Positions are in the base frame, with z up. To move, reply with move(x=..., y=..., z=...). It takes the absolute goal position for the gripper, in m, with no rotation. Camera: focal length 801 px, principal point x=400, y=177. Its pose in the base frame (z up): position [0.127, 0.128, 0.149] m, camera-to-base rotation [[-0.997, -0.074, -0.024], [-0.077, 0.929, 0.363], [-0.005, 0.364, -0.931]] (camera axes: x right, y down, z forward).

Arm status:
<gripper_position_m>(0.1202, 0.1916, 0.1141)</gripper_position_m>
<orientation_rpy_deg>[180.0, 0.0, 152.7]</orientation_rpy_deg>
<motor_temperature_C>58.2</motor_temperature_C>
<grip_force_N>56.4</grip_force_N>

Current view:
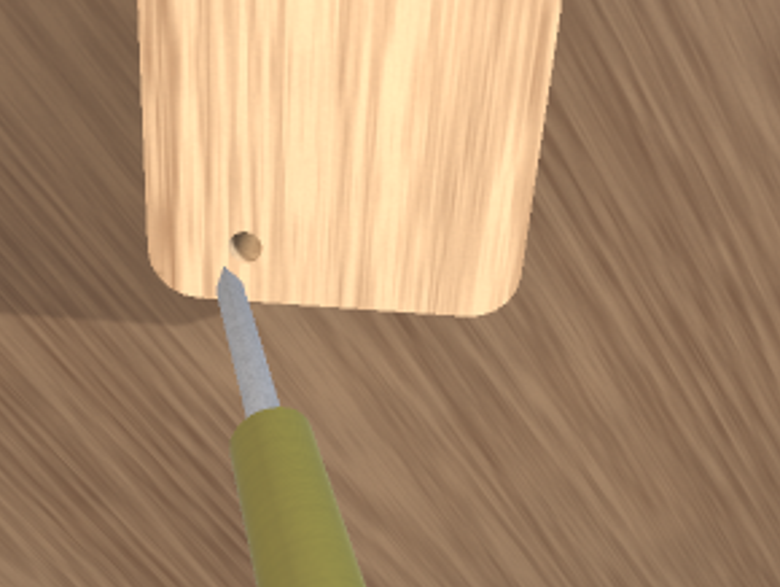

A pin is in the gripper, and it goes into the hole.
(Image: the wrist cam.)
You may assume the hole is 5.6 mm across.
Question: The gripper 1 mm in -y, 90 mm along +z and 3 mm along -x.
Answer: move(x=0.1172, y=0.1906, z=0.2041)
